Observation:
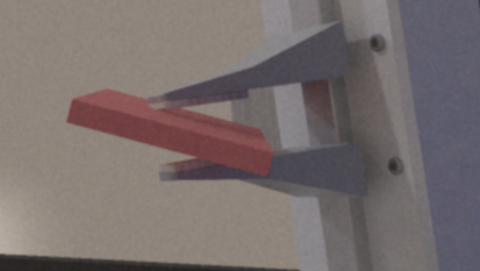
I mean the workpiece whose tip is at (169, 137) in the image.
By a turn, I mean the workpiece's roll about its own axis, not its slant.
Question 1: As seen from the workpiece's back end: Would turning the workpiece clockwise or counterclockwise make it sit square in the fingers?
clockwise
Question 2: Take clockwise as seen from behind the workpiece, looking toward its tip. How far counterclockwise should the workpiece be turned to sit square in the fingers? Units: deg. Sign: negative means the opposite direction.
-23
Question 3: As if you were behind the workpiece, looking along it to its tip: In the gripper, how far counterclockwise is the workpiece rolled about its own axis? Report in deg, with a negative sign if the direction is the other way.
23
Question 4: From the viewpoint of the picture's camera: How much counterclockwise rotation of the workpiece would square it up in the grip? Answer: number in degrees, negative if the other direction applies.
23
